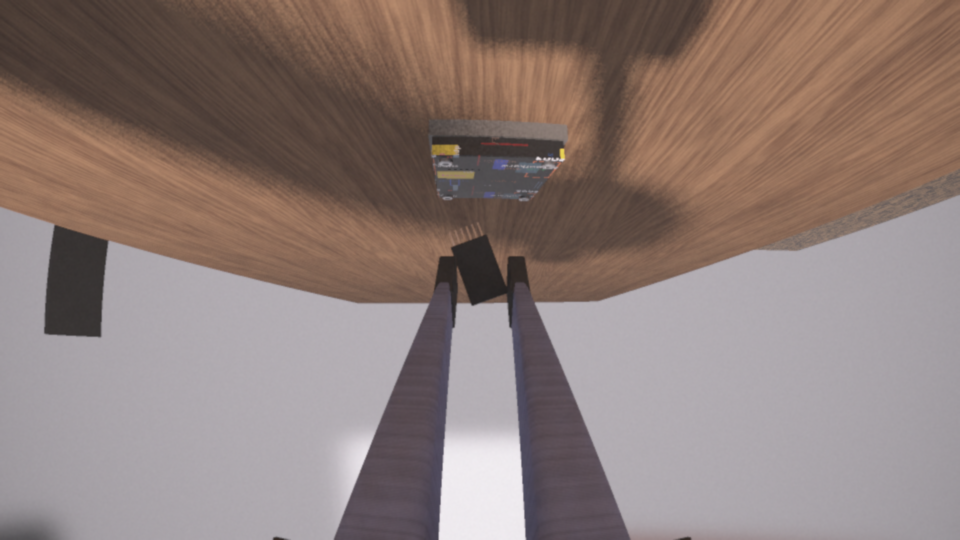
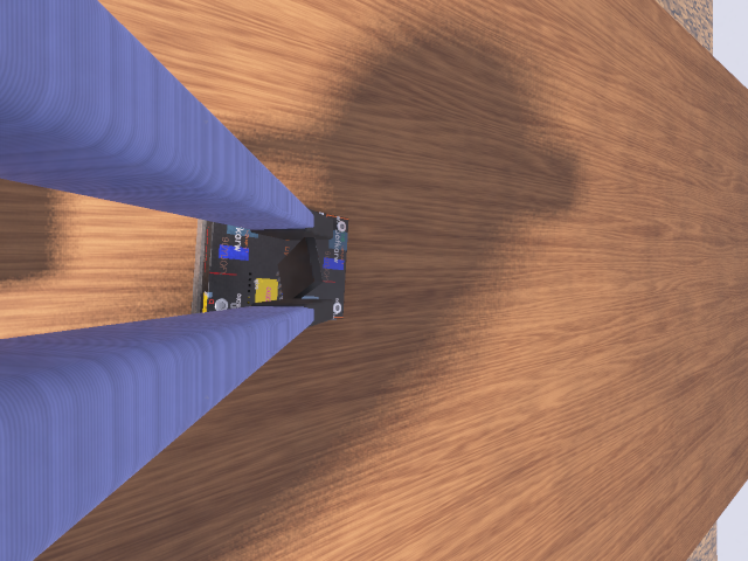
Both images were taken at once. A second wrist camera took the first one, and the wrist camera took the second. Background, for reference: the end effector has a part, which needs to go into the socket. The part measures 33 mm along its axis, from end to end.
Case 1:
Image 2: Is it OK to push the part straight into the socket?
No. Swing the part's tail end 20° toward the bottom of the picture and 7° further from the camera, pivoting on its tip. Turn it 4° clockwise, as seen from its tail end. Move the part 1.0 mm nearer to the camera. Then slide it straight in.
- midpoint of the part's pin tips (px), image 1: (463, 227)
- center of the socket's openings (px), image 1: (464, 169)
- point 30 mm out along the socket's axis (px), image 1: (463, 237)
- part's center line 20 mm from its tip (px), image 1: (479, 271)
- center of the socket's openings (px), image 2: (249, 288)
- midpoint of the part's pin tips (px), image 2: (278, 290)
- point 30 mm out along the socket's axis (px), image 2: (281, 290)
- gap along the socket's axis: 25.7 mm
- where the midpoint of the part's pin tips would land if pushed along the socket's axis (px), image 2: (251, 288)
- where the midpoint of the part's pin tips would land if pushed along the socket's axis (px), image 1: (464, 170)
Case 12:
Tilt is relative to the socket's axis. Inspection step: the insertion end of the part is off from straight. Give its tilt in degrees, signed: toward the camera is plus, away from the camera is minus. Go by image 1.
-6°
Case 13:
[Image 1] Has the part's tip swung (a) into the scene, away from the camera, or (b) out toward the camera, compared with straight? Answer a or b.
a
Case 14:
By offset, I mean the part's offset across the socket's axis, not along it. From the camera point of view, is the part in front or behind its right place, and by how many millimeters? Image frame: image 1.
Behind, 1.0 mm
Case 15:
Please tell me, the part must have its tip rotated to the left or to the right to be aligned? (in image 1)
To the right.
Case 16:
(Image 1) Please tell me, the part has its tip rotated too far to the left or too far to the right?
Too far to the left.
